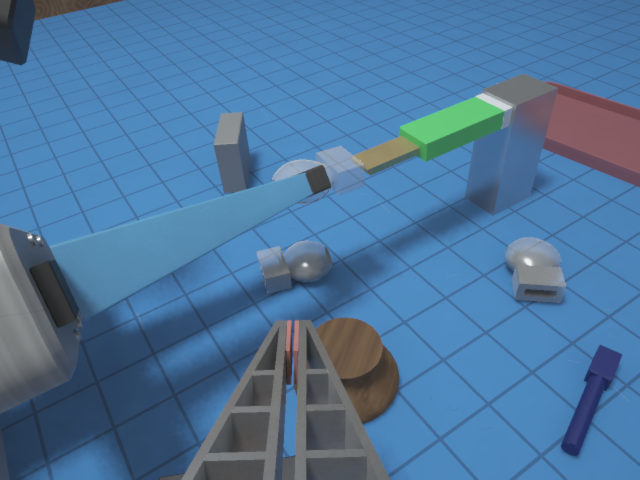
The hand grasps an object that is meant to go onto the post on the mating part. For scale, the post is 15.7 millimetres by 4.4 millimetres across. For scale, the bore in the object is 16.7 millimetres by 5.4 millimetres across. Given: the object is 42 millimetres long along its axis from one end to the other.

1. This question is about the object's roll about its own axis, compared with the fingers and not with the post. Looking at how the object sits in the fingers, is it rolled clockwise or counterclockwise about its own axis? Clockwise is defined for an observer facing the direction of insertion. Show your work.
Across its leading end, its midline runs from (352, 153) to (353, 177)
Square in the fingers, that would run from (348, 153) to (356, 178)
So it's rolled about 31° clockwise
Answer: Clockwise
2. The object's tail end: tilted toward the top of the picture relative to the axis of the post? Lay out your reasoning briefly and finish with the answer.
Leading end at (352, 165)
10 mm back along its center line: (335, 171)
If it were straight, that would be at (336, 172)
The difference has a component of 1.7 px toward the top of the picture
At about 1.99 px/mm, that's 1.7 / 1.99 = 0.9 mm
Its tail end leans asin(0.9 / 10) = 5° that way, so its leading end points toward the bottom of the picture
Answer: Yes
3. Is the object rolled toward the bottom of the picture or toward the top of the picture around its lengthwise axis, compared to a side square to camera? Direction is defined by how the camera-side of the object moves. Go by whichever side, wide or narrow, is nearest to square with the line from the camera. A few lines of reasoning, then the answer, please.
Across its leading end, its midline runs from (352, 153) to (353, 177)
Square to the camera, that would run from (348, 153) to (356, 178)
So it's rolled about 31° toward the bottom of the picture
Answer: Down
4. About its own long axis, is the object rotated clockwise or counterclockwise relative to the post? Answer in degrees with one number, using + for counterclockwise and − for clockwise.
6
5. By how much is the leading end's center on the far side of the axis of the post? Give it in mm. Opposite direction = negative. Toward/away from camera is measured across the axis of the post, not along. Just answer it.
-6.4
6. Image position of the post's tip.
(359, 166)
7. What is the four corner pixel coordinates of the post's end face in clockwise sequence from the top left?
(352, 158), (367, 170), (367, 173), (352, 162)
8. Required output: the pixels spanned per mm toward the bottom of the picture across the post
1.9
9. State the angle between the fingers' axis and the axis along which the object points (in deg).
6
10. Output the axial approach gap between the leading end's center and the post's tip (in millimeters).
7.4
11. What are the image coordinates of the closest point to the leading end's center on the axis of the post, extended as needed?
(348, 170)
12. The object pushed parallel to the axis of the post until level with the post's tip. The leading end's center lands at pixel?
(364, 161)
